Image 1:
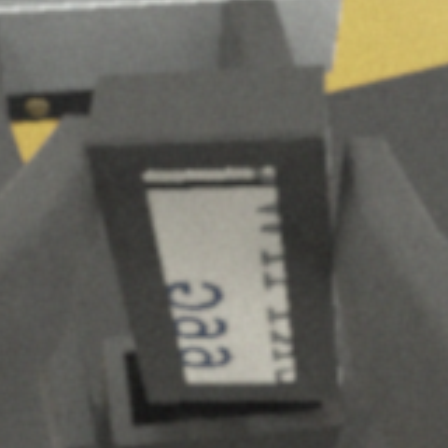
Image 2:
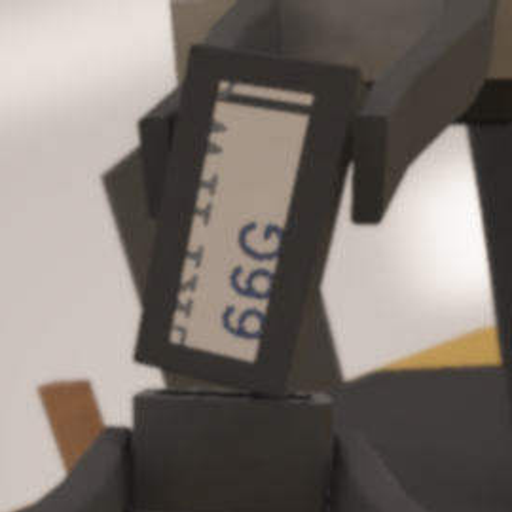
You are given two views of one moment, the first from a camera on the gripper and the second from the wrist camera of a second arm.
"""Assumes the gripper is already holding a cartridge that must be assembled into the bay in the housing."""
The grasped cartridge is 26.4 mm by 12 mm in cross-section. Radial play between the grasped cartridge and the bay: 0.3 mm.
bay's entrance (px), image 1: (221, 380)
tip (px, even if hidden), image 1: (245, 367)
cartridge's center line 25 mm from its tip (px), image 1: (228, 250)
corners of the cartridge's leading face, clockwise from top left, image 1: (160, 337), (334, 334), (336, 398), (154, 400)
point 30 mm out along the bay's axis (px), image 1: (242, 244)
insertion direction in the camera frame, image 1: [-0.07, 0.69, 0.72]
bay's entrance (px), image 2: (233, 394)
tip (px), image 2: (215, 378)
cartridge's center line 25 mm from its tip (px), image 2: (246, 229)
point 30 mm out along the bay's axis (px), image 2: (240, 212)
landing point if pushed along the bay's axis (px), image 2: (214, 394)
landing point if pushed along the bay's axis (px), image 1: (243, 377)
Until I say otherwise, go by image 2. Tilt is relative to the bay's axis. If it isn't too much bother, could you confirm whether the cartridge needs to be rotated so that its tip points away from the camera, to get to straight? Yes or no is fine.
No
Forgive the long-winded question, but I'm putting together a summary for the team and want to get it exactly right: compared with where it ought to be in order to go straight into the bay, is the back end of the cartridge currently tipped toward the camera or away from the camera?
Toward
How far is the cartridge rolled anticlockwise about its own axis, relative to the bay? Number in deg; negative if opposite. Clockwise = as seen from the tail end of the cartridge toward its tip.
-12
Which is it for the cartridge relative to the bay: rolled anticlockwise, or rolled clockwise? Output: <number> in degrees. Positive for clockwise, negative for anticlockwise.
+12
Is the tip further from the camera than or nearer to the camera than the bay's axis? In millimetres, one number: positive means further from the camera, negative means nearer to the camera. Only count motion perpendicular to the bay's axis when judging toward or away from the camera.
0.0
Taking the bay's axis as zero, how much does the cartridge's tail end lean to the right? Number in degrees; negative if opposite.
+10
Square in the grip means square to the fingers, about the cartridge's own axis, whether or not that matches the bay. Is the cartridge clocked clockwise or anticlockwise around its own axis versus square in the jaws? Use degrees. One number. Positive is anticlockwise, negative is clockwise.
0
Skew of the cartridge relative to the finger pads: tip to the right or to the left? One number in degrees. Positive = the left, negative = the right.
+9
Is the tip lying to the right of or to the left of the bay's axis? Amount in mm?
3.2 mm left
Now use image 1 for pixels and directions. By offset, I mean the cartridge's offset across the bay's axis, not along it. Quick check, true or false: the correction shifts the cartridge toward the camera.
True
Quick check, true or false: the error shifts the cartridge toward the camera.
False
